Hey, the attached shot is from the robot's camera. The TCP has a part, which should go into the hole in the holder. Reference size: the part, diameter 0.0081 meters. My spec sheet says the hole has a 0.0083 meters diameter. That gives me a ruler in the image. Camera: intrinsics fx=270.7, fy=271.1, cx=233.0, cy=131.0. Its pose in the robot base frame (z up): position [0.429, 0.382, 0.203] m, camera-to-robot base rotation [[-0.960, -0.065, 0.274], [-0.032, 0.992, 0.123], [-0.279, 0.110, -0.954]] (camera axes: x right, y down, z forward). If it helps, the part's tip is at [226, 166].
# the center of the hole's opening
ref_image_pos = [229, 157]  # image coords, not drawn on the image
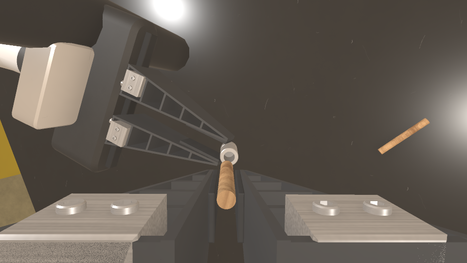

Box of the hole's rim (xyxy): [223, 151, 234, 162]
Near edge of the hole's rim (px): [229, 151]
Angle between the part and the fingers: 0.0 degrees
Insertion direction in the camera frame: [-0.03, -0.18, 0.98]
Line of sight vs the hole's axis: 16.0 degrees
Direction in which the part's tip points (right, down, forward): [-0.02, -0.08, 1.00]

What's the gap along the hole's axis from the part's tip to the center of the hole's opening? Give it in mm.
Unclear at this size: roughly 6 to 28 mm. A closer look would help.
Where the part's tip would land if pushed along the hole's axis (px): [226, 156]
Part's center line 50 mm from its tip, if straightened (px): [227, 199]

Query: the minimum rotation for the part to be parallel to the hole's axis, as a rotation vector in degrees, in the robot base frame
[-6, -1, -2]

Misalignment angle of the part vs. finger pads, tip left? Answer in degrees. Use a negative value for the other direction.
0.0

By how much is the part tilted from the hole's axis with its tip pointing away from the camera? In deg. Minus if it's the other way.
6.0

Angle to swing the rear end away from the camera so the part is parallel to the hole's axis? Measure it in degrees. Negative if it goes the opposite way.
6.0

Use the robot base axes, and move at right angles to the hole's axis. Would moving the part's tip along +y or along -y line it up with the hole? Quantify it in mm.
0 mm
